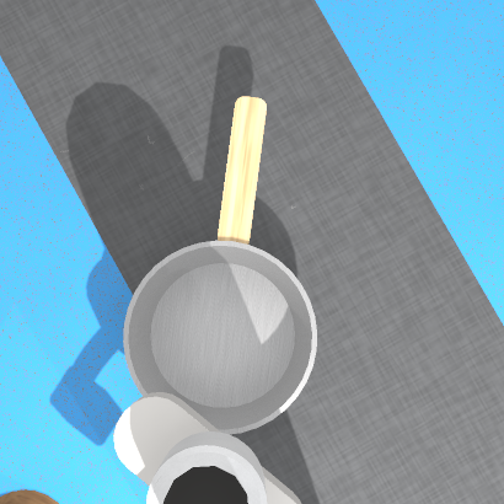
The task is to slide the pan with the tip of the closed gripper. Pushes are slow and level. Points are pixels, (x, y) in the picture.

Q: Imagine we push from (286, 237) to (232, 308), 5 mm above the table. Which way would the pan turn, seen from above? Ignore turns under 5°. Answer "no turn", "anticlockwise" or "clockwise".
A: no turn
